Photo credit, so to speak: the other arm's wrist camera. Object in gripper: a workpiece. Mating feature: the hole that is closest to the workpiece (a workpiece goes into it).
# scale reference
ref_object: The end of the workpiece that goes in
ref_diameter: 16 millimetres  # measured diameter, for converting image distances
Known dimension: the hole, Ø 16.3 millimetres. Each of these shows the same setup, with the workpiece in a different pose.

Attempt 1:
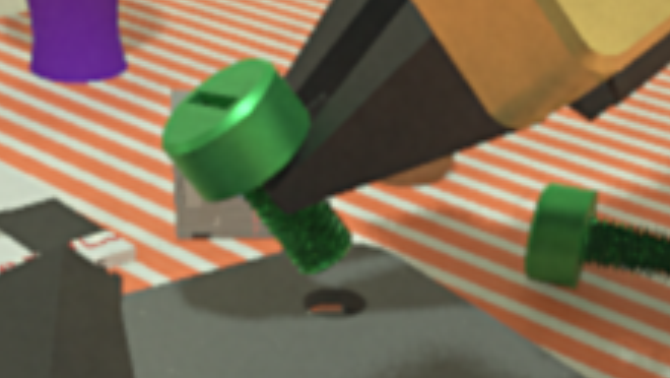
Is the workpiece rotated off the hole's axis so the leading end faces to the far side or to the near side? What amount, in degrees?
far side, 8.3°
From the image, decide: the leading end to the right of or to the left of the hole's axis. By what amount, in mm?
left, 2.5 mm
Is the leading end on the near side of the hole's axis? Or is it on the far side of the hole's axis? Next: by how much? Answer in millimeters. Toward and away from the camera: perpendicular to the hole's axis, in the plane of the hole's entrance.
near side, 4.9 mm
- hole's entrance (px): (334, 302)
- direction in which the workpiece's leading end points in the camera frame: [0.54, 0.61, 0.58]

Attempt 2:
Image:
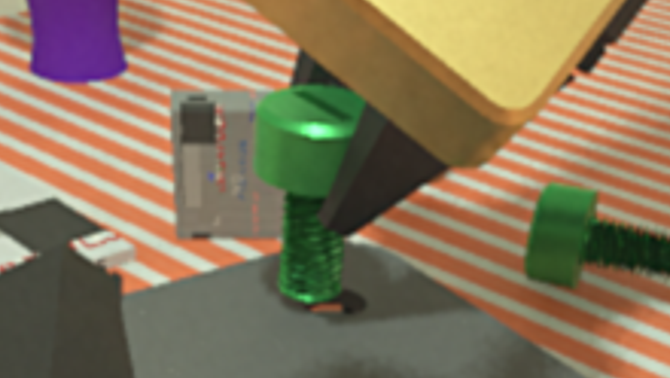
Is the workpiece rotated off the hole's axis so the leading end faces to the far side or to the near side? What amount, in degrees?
near side, 0.8°
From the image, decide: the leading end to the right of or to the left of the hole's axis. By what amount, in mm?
left, 6.4 mm
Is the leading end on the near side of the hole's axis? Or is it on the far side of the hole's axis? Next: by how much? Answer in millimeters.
0.0 mm
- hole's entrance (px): (334, 302)
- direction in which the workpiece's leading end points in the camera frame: [-0.08, 0.81, 0.58]

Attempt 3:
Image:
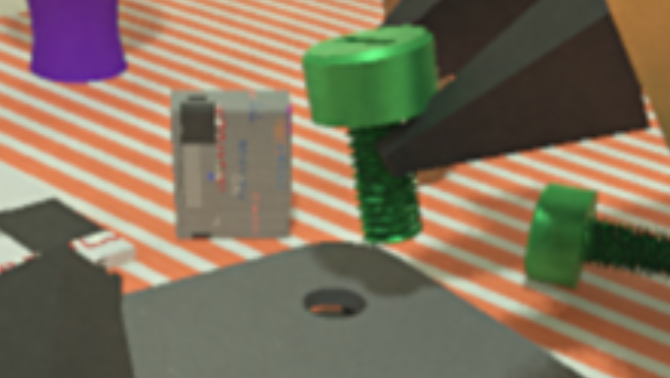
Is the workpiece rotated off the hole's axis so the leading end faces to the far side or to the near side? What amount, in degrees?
near side, 6.6°
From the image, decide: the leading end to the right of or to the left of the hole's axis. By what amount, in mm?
right, 13.5 mm
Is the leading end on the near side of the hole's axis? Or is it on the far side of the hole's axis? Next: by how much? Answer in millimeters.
far side, 5.7 mm
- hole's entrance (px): (334, 302)
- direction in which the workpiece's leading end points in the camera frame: [0.16, 0.86, 0.48]

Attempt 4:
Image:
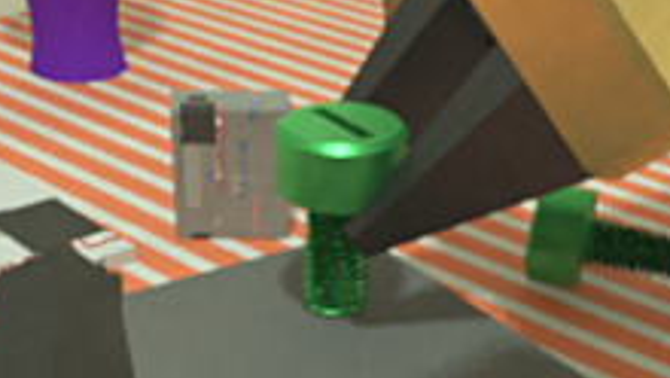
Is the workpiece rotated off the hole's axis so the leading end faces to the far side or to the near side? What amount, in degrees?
0.0°
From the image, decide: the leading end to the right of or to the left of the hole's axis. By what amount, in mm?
0.0 mm
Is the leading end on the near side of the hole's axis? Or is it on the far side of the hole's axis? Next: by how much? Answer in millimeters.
0.0 mm
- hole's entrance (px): (334, 302)
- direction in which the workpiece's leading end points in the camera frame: [-0.03, 0.81, 0.59]

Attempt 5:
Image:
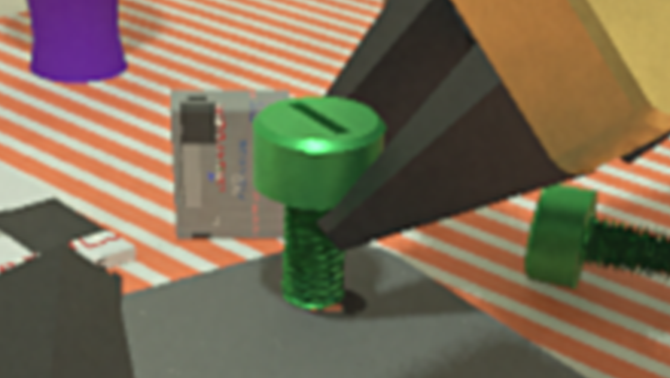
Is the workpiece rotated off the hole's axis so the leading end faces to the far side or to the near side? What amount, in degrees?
far side, 1.2°
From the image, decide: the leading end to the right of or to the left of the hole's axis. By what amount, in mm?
left, 5.7 mm
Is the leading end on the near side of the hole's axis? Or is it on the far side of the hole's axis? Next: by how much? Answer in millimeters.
far side, 3.1 mm
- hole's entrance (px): (334, 302)
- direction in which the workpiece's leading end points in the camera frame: [-0.04, 0.79, 0.61]

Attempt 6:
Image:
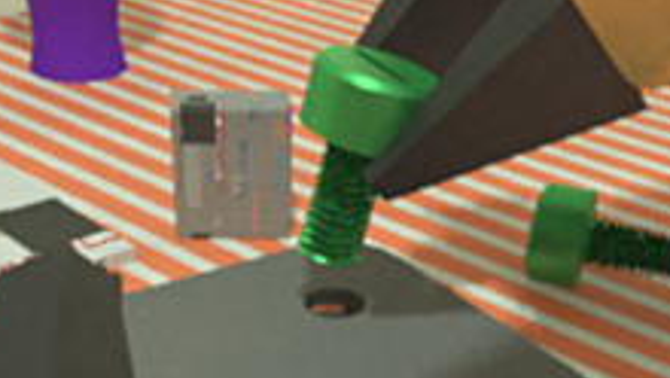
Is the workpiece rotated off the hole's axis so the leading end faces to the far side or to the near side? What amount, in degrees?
near side, 3.7°
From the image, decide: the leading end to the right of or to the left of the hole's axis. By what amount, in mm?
left, 2.3 mm
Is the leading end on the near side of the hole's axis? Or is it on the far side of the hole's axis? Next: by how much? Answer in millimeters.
near side, 0.2 mm
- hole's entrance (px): (334, 302)
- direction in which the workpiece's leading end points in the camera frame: [-0.26, 0.81, 0.52]
